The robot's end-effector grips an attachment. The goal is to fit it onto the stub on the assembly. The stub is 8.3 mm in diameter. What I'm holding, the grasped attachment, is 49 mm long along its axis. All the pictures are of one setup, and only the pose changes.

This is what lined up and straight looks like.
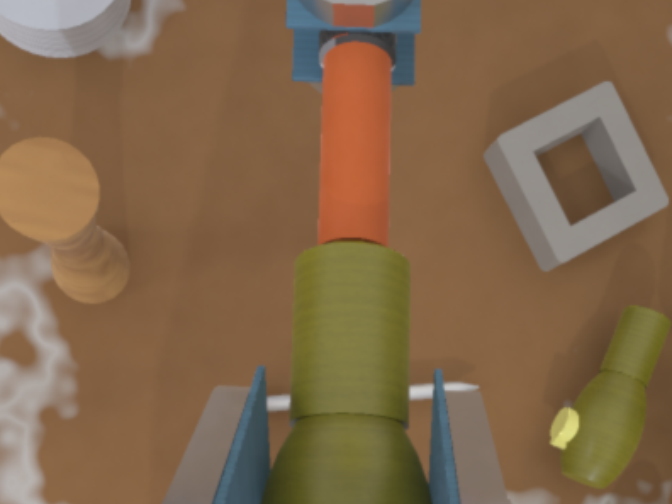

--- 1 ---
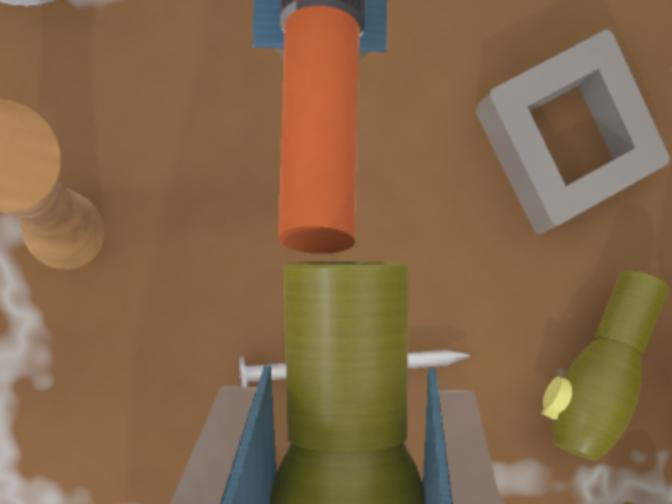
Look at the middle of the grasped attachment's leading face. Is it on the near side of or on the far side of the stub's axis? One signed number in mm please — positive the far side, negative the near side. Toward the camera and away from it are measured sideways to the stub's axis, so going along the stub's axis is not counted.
-0.4
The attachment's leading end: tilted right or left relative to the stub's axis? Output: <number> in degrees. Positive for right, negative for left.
-2

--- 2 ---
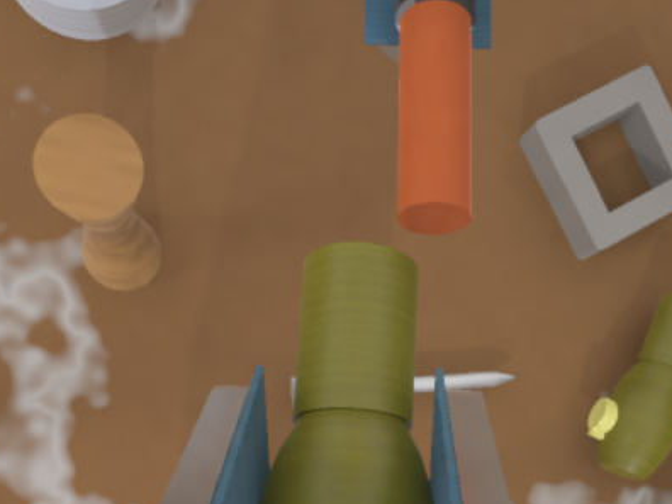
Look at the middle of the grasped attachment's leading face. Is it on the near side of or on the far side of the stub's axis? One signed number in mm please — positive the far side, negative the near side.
5.8
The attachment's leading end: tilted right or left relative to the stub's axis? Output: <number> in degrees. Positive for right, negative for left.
2

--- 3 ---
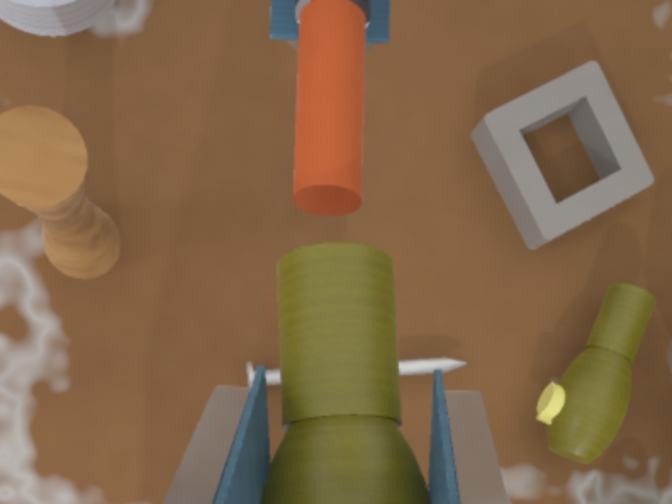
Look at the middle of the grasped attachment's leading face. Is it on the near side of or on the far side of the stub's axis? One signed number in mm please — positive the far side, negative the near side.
-2.4
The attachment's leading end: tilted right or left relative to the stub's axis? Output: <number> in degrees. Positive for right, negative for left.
-4

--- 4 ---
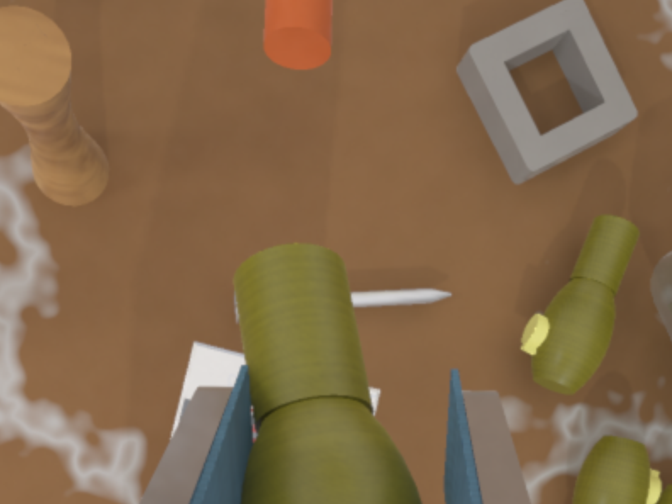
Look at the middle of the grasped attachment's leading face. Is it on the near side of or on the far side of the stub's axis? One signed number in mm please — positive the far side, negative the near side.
1.9
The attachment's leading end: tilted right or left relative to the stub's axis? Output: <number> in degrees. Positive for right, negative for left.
-10

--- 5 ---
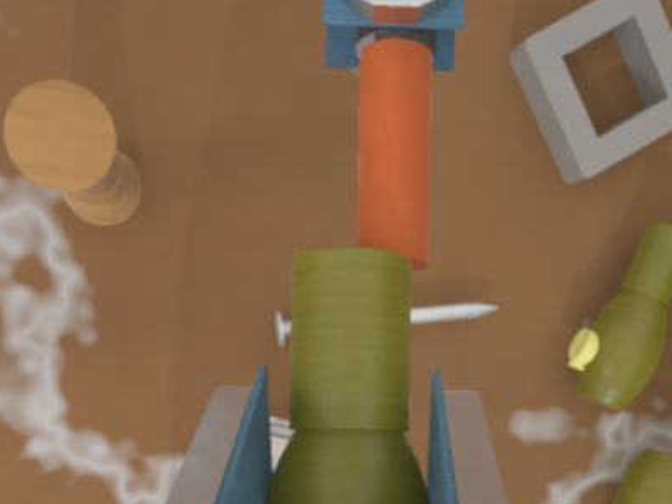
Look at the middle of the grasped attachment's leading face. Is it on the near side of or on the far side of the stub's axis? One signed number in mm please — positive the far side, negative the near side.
-2.6
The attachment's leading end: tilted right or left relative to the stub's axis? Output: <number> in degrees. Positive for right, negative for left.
0

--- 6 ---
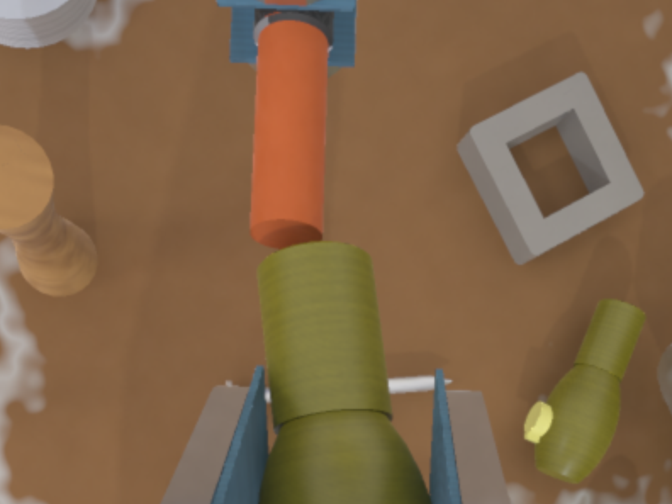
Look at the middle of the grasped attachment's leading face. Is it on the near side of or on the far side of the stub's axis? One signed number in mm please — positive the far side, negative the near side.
2.3
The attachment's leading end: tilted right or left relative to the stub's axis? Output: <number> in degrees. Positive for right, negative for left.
-8

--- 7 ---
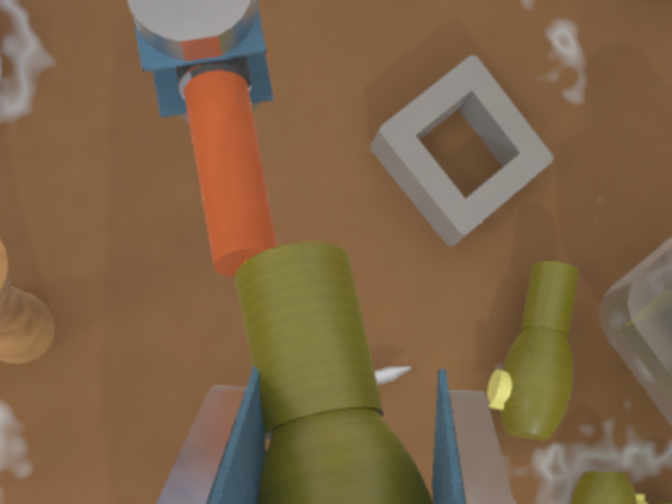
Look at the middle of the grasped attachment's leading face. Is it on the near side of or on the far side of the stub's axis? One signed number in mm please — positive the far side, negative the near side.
-8.3
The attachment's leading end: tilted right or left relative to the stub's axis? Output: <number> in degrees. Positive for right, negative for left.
-1
